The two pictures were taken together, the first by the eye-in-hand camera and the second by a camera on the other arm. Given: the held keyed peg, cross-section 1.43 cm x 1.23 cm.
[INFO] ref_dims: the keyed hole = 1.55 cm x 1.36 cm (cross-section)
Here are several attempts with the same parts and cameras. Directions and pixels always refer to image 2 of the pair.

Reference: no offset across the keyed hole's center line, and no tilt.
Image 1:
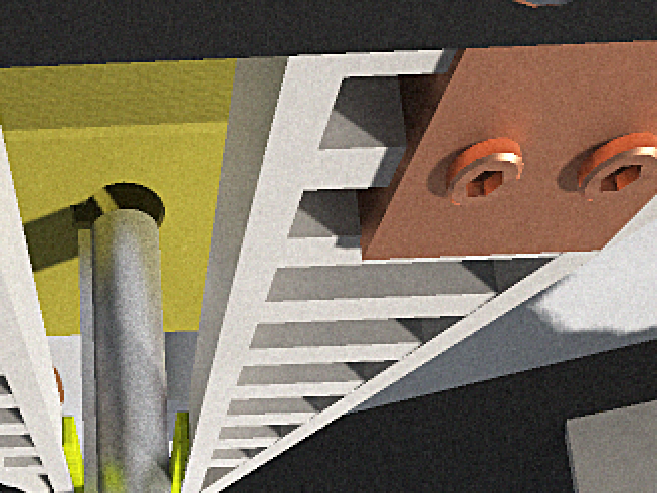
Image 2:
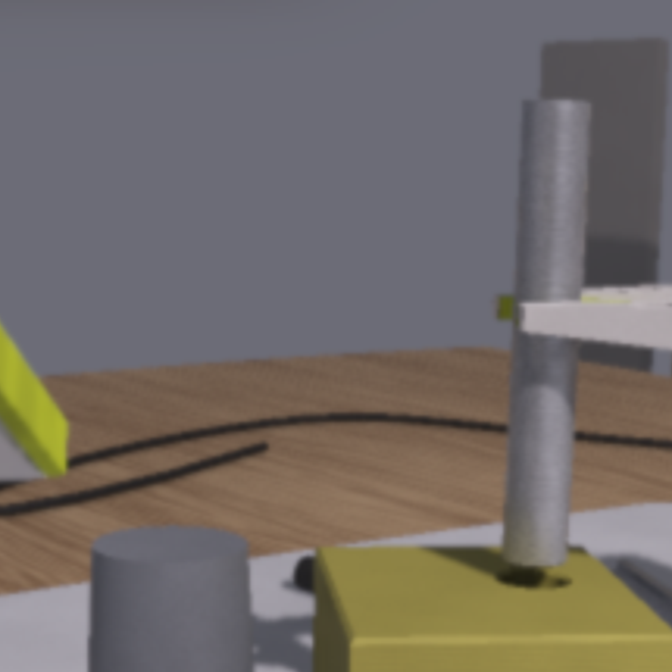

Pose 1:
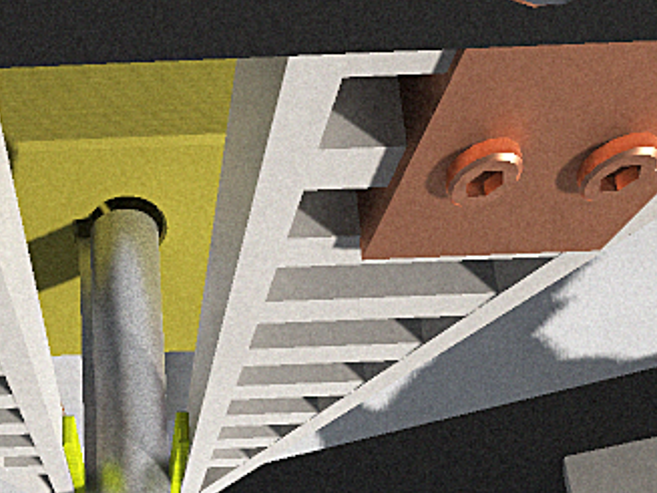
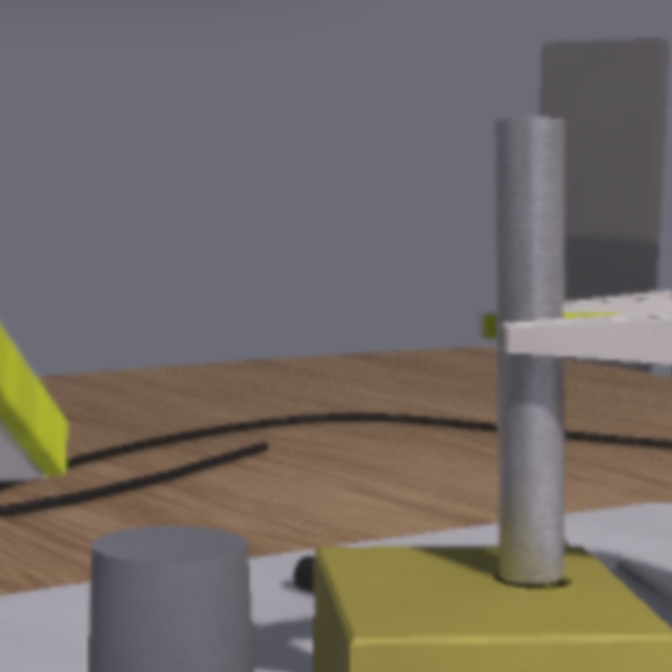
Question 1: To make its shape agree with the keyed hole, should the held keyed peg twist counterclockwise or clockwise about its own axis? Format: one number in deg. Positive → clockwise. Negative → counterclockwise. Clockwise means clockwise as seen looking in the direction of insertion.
18

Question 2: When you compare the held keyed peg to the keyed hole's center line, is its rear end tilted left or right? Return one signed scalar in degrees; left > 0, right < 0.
3

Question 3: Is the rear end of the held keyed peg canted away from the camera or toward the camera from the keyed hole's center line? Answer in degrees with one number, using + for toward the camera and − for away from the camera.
1

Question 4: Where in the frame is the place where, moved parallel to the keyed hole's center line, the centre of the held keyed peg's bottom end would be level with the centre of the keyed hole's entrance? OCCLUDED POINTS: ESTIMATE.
(531, 578)

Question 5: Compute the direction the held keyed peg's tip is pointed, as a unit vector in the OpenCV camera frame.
[0.02, 0.95, 0.31]

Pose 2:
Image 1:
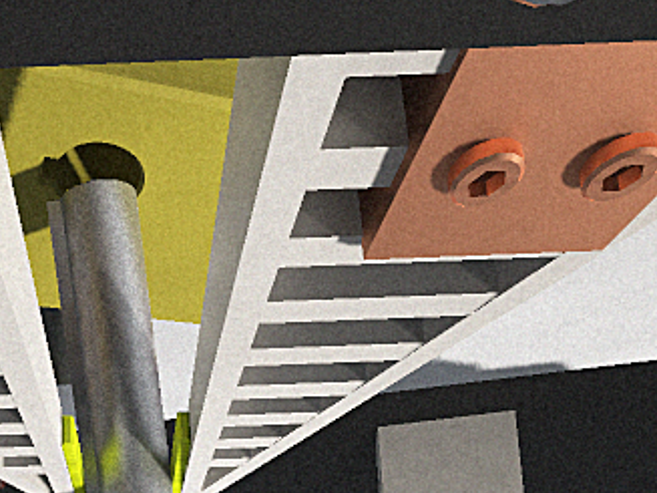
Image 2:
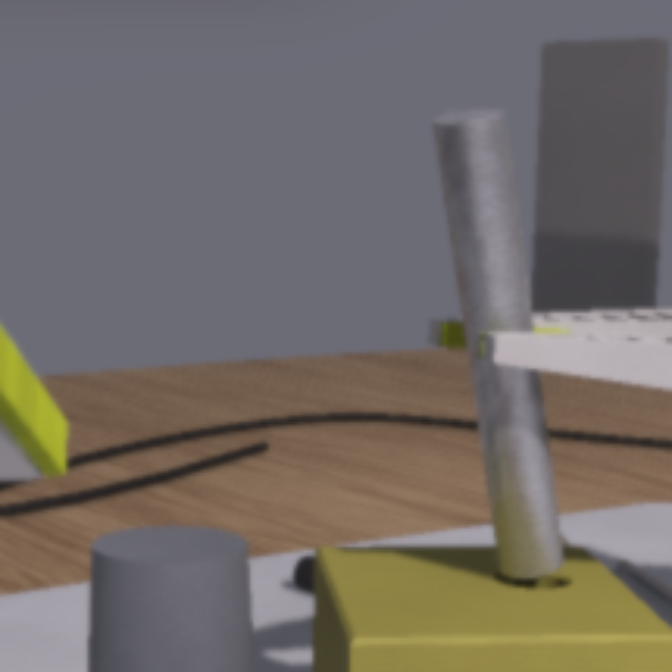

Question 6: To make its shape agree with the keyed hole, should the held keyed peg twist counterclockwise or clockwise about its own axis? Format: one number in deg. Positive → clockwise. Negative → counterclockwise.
14

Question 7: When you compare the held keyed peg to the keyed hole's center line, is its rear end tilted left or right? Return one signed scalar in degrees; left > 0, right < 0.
10

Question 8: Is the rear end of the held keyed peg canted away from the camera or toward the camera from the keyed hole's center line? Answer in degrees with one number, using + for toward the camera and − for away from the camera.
12

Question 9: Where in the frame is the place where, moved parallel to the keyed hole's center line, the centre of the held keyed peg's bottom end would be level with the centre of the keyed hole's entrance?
(530, 578)

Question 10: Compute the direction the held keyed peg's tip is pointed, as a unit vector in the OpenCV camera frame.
[0.15, 0.87, 0.48]

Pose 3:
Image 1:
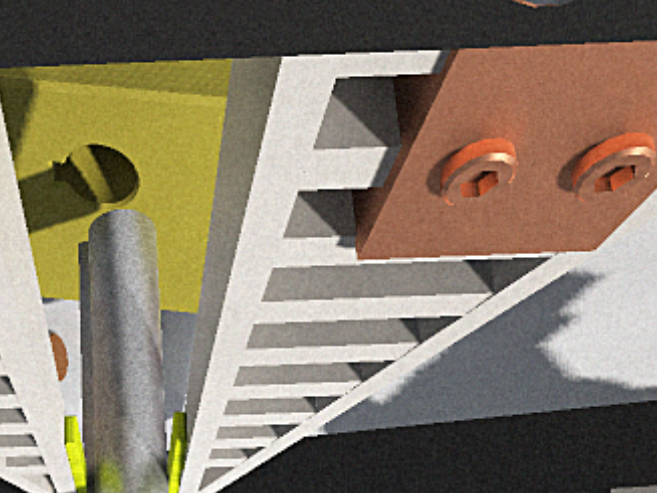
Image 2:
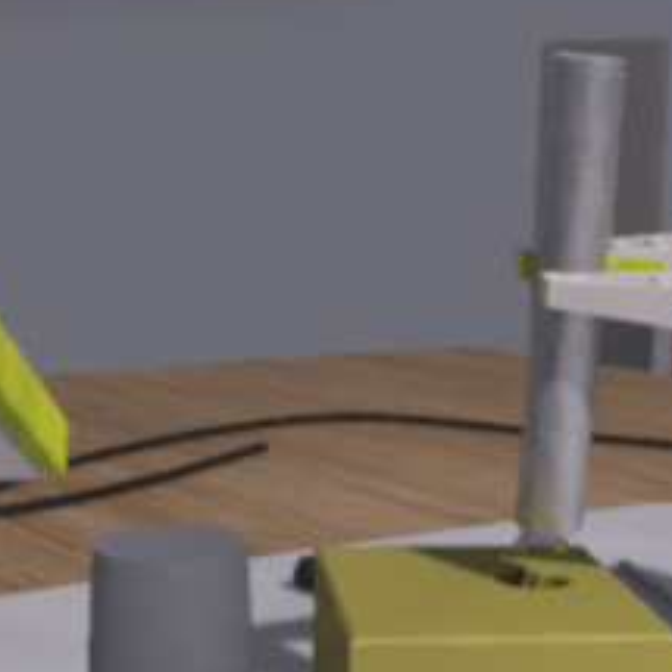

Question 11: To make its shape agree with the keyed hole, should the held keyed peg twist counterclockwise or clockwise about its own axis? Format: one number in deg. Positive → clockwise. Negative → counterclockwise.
24

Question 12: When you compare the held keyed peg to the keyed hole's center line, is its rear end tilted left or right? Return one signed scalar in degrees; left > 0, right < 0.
-2

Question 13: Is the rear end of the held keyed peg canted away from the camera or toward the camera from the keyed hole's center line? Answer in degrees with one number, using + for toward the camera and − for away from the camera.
9

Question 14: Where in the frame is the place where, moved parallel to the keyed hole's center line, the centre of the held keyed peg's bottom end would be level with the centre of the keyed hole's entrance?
(544, 586)

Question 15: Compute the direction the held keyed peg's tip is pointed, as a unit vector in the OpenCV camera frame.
[-0.06, 0.89, 0.44]
